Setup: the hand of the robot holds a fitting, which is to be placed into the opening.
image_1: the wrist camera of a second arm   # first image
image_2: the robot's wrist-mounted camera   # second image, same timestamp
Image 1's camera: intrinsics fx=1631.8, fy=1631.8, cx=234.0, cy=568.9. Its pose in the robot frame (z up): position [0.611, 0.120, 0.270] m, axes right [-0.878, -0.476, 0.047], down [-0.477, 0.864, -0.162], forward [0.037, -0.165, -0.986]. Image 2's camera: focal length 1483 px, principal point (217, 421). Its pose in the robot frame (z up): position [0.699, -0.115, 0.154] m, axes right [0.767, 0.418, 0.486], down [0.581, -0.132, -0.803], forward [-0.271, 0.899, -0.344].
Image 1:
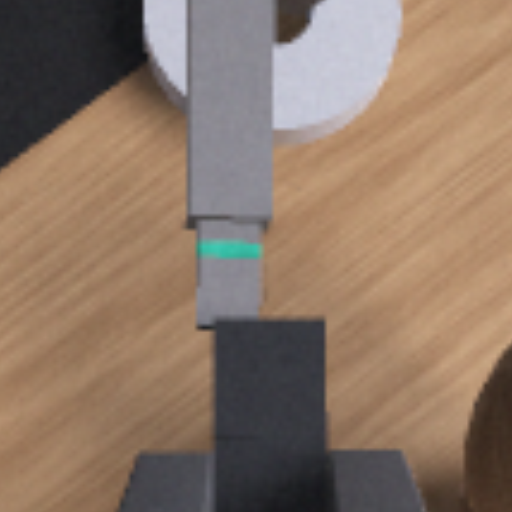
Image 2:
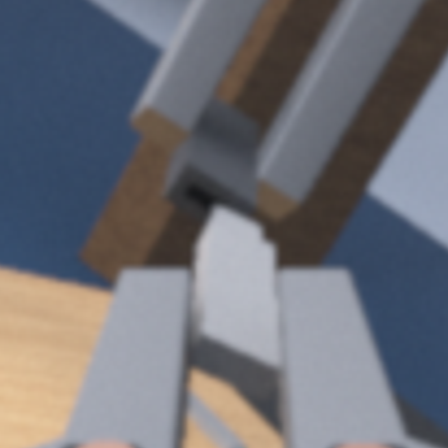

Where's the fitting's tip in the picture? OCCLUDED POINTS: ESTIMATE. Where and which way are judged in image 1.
(227, 328)

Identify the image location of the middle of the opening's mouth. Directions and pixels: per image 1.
(269, 329)

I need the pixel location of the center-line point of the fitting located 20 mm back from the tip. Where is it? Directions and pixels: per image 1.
(229, 147)

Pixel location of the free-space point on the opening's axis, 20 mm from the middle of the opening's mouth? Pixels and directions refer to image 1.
(268, 152)

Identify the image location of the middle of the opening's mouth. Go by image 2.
(209, 202)

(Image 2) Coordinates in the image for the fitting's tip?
(236, 220)

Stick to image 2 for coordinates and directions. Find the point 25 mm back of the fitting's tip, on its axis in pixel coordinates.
(235, 277)

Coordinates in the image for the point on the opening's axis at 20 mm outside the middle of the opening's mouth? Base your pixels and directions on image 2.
(203, 252)

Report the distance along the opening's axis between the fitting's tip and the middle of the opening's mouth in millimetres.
0.2 mm

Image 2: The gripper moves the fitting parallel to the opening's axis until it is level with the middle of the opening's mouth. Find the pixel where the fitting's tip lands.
(236, 219)

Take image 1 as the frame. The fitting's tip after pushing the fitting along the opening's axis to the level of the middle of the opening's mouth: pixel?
(227, 330)

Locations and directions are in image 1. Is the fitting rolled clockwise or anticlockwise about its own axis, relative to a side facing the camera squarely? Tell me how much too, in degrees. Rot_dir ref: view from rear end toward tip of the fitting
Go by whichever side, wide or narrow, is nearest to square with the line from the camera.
Unclear from this view: somewhere between 4° clockwise and 32° anticlockwise. I'd look again from closer, or from another side.

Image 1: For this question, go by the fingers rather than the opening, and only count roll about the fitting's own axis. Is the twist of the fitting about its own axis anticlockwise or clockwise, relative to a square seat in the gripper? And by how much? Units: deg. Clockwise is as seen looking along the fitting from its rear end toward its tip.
Clockwise, 26°

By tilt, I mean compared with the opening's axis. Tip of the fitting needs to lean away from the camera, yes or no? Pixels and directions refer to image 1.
No

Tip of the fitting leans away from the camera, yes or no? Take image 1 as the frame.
Yes

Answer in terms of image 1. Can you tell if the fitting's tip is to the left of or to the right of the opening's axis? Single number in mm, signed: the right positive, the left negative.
-4.3

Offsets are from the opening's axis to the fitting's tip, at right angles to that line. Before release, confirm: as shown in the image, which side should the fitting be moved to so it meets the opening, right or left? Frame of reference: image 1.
Right
